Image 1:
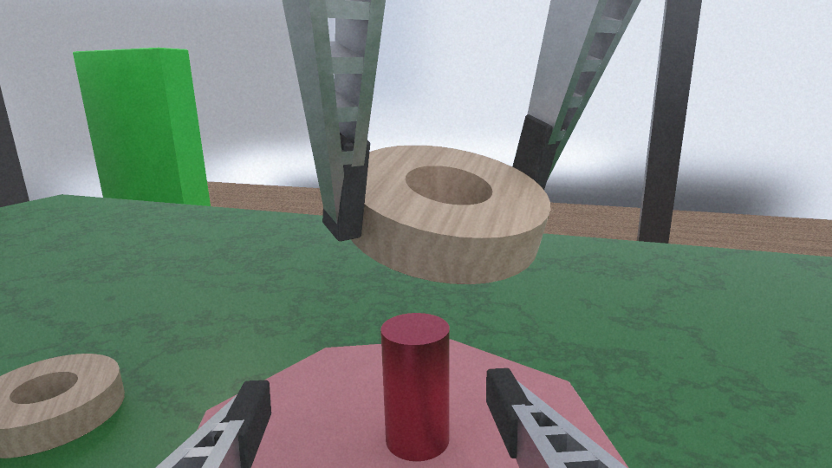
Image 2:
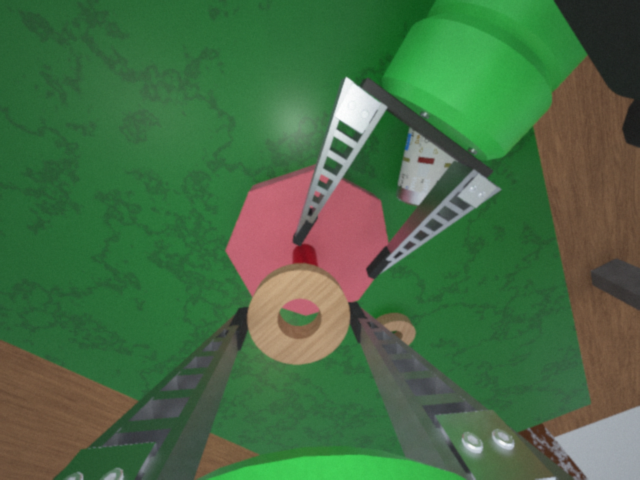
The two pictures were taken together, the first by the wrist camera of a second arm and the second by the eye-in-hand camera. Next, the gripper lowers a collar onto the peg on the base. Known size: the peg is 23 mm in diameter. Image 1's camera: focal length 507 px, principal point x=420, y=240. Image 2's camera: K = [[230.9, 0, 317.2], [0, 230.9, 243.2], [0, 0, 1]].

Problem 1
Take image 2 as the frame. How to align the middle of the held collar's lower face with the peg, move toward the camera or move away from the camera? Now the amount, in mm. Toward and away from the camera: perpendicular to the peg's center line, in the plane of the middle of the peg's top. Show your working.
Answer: Image 2: leading end at x=299, y=307, peg at x=306, y=281
Image 1: leading end at x=441, y=226, peg at x=415, y=327
Let g be the gap along the axis, d the offset away from image 2's camera, and s the offset to the right in image 2
s ≈ -6.0 mm
In image 2 it looks 16.2 mm out along the axis: 0.6 g + 0.8 d + 0.02 s = 16.2
In image 1 it looks 30.9 mm out along the axis: 0.89 g + 0.38 d - 0.26 s = 30.9
Solving: g = 35.7 mm, d = -6.4 mm
=> Away, 6.4 mm

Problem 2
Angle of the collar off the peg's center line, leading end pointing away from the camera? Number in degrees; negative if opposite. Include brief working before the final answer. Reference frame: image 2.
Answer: If it were straight, the collar would be seen about 43° from end-on
It's seen about 27° from end-on
Its tail end leans 43 - 27 = 16° toward the camera, so its leading end points away from the camera
=> 16

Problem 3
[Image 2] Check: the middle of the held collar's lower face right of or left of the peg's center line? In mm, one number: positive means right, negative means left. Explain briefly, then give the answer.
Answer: Leading end at x=299, y=307, peg at x=306, y=281
Gap along the axis ≈ 35.9 mm
Pushed straight on, it lands at x=298, y=275
Its miss has a component of 7.6 px left
Scale that way ≈ 1.26 px/mm
Offset = 7.6 / 1.26 = 6.0 mm
=> -6.0

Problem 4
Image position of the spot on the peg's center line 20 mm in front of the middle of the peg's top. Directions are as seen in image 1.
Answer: x=414, y=272

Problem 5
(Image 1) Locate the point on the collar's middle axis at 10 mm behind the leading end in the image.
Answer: x=446, y=197

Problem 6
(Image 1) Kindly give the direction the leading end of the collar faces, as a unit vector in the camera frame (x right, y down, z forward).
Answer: [-0.14, 0.85, 0.51]

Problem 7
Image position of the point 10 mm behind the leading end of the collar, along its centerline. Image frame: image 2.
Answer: x=299, y=315

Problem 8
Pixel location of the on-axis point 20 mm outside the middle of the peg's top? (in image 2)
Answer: x=307, y=298

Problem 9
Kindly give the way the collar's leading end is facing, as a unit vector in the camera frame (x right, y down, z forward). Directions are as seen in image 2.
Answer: [-0.09, -0.19, 0.98]

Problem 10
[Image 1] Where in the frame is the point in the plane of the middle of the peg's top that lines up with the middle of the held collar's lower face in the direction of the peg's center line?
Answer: x=441, y=330
